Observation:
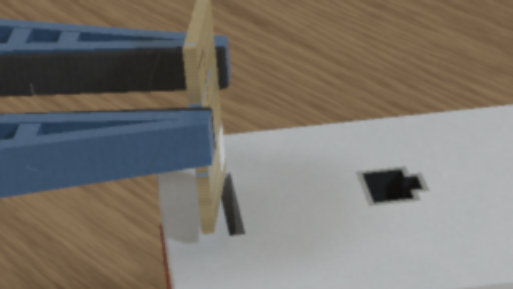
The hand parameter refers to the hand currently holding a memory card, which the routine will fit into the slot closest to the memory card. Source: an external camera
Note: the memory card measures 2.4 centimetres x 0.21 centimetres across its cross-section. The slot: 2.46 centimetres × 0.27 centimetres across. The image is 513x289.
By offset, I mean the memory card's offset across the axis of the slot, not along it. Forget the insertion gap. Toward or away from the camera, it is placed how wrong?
Too much toward the camera
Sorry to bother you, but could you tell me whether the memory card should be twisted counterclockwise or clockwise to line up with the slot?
Counterclockwise
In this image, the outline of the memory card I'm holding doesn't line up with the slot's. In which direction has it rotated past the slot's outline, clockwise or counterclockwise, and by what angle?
Clockwise, 10°.
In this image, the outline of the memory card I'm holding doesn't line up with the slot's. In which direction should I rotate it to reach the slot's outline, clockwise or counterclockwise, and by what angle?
Counterclockwise, 10°.
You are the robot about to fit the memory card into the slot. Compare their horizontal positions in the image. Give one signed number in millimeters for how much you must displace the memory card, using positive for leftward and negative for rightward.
-2.6 mm
